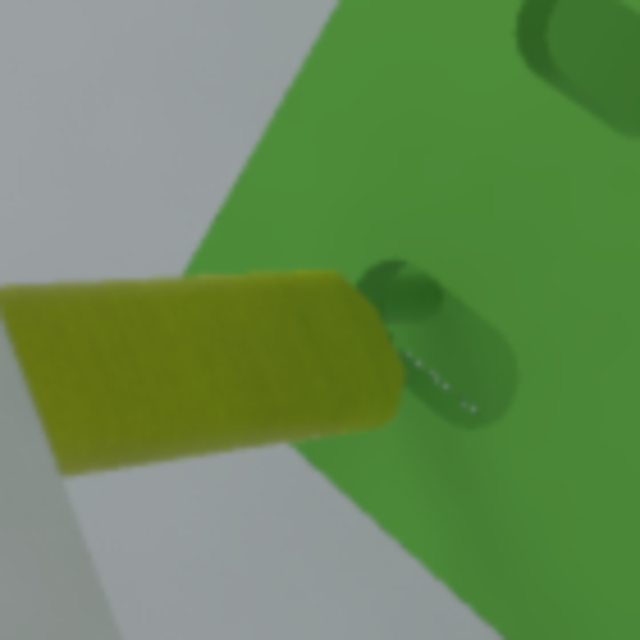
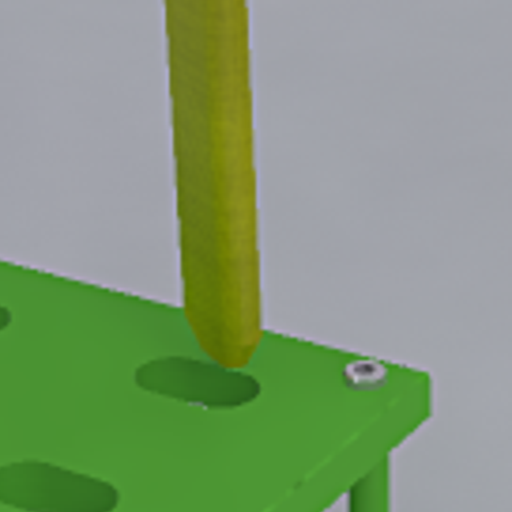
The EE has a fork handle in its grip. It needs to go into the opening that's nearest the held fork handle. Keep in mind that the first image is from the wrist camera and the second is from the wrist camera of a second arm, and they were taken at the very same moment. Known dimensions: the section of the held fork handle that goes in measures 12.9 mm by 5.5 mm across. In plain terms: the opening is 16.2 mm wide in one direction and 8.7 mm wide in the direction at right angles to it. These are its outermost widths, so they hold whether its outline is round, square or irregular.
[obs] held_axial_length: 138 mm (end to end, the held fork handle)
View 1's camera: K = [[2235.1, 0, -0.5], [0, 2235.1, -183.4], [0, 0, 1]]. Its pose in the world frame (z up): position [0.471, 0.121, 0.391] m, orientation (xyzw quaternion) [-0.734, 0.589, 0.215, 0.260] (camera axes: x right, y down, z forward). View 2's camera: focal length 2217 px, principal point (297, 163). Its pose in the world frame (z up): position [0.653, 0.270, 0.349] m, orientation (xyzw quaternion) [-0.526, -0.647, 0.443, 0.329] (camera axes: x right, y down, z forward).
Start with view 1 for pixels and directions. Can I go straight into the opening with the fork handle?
Not yet. Twist the fork handle 27° counterclockwise, as seen from its back end. Shift the fork handle 3.4 mm towards the camera. Then push it straight in.
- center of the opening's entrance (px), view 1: (431, 343)
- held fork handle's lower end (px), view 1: (373, 345)
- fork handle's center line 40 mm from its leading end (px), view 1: (74, 375)
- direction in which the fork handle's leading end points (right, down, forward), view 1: [0.62, 0.13, 0.77]
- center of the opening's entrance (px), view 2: (196, 382)
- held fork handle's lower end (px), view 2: (224, 354)
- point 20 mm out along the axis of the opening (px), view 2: (186, 224)
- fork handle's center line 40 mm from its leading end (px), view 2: (206, 26)
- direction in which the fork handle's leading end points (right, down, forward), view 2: [0.04, 0.92, 0.39]
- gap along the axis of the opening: 3.3 mm
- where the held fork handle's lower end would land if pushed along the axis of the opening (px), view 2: (226, 379)
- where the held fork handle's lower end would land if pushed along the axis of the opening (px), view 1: (393, 343)
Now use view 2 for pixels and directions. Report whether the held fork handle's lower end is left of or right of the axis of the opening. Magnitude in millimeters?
right, 3.4 mm
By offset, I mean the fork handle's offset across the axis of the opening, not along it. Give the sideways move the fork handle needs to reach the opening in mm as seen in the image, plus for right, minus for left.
-3.4 mm
